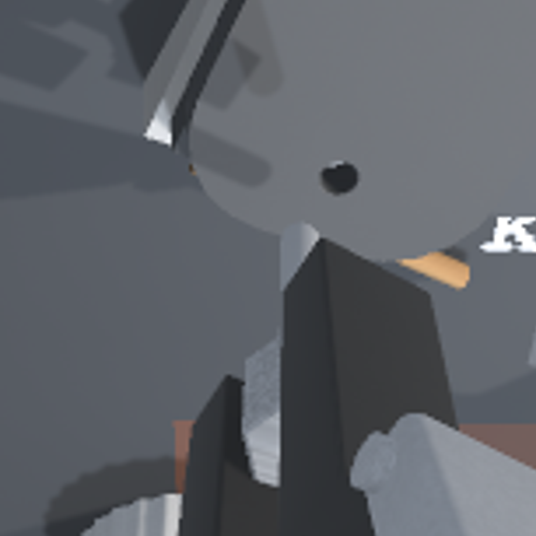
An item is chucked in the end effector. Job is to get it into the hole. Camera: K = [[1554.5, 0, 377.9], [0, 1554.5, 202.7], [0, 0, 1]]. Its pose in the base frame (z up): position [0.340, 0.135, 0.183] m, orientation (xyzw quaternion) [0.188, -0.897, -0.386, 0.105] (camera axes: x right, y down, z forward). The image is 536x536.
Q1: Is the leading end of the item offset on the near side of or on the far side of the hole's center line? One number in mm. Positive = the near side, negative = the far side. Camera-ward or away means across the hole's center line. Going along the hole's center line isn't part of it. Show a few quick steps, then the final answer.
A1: Leading end at (300, 238), hole at (338, 178)
Gap along the axis ≈ 13.4 mm
Pushed straight in, it lands at (289, 182)
Its miss has a component of 6.3 px to the near side
Scale that way ≈ 5.84 px/mm
Offset = 6.3 / 5.84 = 1.1 mm
=> 1.1
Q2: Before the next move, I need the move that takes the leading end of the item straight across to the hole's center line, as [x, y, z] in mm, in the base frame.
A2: [-6.4, -2.6, -0.7]
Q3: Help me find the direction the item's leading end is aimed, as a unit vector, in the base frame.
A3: [-0.14, 0.32, -0.94]
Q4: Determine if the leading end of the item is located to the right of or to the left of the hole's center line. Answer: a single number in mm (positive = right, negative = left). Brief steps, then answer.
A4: Leading end at (300, 238), hole at (338, 178)
Gap along the axis ≈ 13.4 mm
Pushed straight in, it lands at (289, 182)
Its miss has a component of 48.9 px left
Scale that way ≈ 7.11 px/mm
Offset = 48.9 / 7.11 = 6.9 mm
=> -6.9
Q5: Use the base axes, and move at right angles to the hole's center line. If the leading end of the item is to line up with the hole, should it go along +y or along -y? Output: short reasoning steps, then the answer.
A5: Move right ≈ 6.9 mm, along [-0.85, -0.51, -0.13]
Move to the far side ≈ 1.1 mm, along [-0.53, 0.83, 0.19]
y: 6.9 × -0.51 + 1.1 × 0.83 = -2.6 mm
=> -y
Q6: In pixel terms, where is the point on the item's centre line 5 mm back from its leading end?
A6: (300, 256)
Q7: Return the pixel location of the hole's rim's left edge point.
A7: (320, 182)
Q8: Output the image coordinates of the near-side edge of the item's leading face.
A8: (296, 221)
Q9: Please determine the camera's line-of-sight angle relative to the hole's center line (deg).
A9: 35 degrees
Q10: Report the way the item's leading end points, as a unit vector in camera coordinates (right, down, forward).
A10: [-0.05, -0.45, 0.89]
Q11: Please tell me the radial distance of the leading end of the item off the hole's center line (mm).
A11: 7.0 mm
